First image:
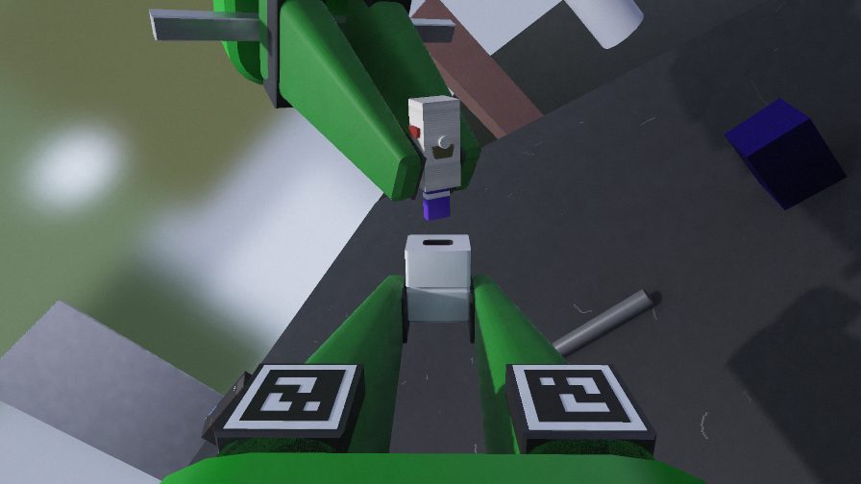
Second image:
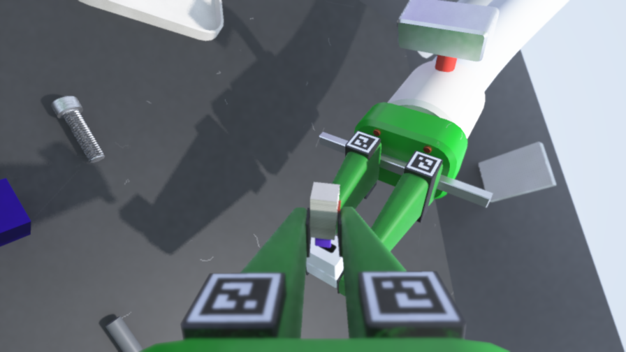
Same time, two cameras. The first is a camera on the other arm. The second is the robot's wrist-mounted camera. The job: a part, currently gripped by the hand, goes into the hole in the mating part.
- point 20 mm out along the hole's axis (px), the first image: (437,176)
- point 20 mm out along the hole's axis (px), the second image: (325,221)
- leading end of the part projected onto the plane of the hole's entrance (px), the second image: (323,251)
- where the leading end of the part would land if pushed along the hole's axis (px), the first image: (437,238)
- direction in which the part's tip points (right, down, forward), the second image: [-0.01, 0.75, 0.66]
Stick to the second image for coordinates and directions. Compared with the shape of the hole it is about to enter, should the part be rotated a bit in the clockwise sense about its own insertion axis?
Yes
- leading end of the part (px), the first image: (437,217)
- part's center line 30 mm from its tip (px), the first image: (434,115)
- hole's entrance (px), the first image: (438,242)
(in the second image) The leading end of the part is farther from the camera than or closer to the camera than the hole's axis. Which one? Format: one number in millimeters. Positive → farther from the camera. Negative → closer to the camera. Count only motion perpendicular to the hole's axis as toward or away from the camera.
-3.1
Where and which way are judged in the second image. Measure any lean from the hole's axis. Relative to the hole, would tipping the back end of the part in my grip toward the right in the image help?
No
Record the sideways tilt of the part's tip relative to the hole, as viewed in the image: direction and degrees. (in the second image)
Left, 4°
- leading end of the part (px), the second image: (322,244)
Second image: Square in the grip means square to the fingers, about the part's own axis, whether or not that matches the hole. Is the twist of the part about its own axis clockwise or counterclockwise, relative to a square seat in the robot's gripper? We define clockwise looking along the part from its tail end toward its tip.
clockwise
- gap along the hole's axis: 6.9 mm
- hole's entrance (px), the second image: (327,246)
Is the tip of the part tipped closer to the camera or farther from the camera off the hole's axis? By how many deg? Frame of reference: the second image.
closer, 4°
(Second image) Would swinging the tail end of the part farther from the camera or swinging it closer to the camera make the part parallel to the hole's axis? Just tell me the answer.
closer
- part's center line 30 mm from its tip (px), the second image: (324,199)
